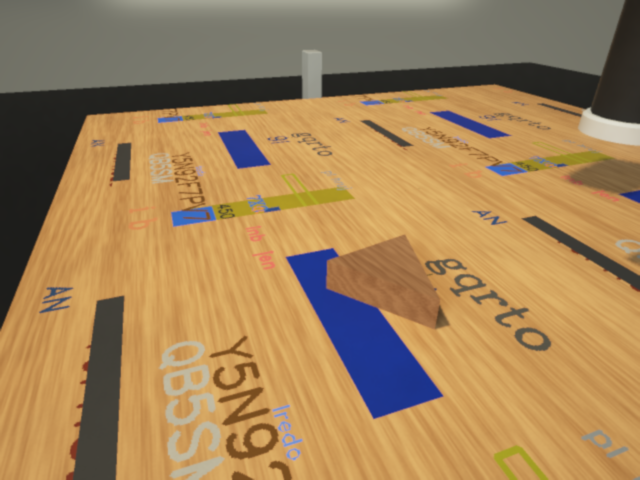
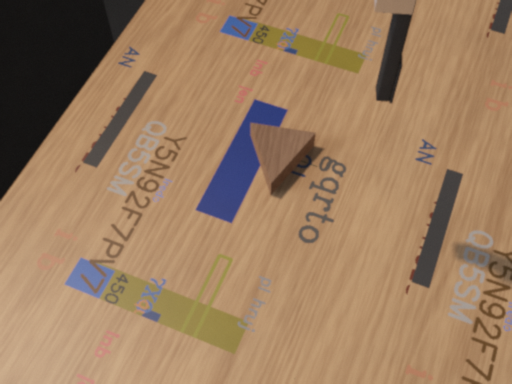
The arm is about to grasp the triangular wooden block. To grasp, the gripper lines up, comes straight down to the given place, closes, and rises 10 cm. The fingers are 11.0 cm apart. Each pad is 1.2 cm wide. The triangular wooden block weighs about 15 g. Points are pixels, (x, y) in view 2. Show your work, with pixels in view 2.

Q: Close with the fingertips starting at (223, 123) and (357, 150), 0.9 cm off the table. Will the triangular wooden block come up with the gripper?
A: Way in: clear.
The fingers overlap it by 0.9 cm from their tips.
Width at the pads: 5.2 cm
Once gripped, the pads press on it head-on.
Weight: about 15 g
Center of mass: (278, 152), 1.6 cm horizontally from the middle of where it's gripped
The pads can hold that.
Answer: Yes
